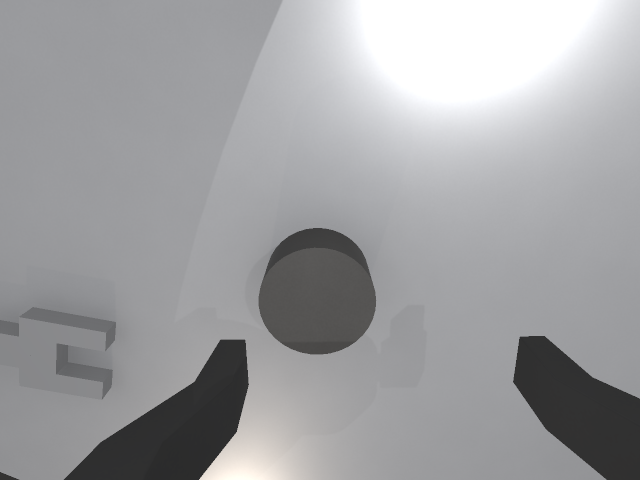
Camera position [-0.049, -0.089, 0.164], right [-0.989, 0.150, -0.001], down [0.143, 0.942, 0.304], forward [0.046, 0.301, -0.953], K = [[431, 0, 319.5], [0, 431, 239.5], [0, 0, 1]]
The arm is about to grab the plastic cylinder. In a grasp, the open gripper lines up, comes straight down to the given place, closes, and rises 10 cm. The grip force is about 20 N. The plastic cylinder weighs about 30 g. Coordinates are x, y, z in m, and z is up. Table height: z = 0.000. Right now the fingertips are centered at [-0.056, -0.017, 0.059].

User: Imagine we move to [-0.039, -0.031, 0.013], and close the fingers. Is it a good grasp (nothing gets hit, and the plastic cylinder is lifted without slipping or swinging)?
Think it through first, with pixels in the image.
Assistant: Open fingertips: [214, 266] and [418, 264]
Their height above the table: 0.013 m
Way in: clear.
The fingers overlap it by 0.011 m from their tips.
Width at the pads: 0.040 m
Once gripped, the pads press on it about 10° from head-on.
Weight: about 30 g
Center of mass: [317, 289], 0.010 m horizontally from the middle of where it's gripped
The pads can hold that.
Answer: Yes.

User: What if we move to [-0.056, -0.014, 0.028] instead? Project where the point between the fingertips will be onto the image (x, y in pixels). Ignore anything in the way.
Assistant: [371, 320]

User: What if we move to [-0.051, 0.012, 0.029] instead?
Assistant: [365, 384]

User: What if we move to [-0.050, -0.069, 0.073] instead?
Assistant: [335, 199]

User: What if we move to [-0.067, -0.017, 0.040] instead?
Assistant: [408, 324]
